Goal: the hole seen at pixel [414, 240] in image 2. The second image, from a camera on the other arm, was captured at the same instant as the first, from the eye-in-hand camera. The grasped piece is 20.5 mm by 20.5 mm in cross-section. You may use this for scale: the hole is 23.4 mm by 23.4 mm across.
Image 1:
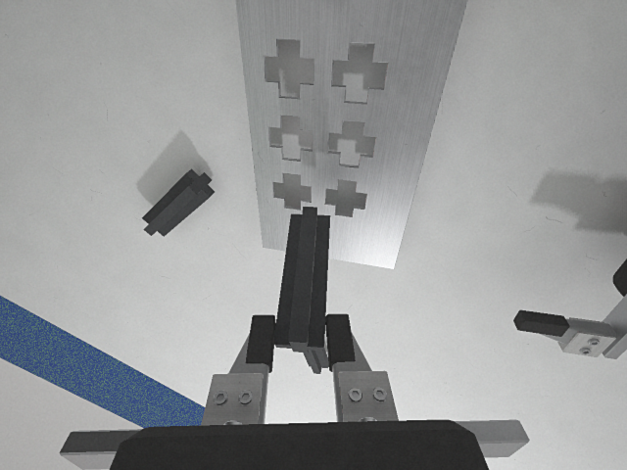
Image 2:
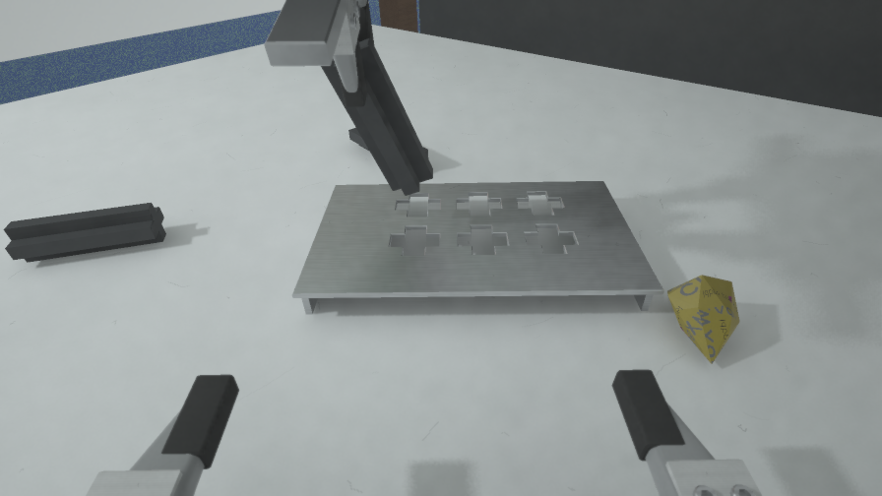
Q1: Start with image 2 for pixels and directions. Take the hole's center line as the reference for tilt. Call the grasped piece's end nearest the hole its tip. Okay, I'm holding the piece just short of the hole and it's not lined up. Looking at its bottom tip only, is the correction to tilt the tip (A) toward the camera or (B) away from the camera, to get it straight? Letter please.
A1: A

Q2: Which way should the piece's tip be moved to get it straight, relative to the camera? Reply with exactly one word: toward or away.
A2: toward

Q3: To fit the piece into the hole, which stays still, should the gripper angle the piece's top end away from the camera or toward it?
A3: Angle the top end 6.5 degrees away from the camera.

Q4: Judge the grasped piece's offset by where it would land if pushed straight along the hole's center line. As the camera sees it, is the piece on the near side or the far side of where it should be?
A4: the far side

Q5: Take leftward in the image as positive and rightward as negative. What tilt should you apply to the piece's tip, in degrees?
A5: 20.1°

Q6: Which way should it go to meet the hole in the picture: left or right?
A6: Left

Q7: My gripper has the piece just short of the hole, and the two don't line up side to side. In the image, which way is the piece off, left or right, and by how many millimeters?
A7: Right, 1.3 mm

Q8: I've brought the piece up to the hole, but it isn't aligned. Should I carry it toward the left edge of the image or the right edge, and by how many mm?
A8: The left edge, 1.3 mm

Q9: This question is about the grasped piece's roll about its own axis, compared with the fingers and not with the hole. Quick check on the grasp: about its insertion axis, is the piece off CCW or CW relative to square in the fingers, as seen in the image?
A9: CCW
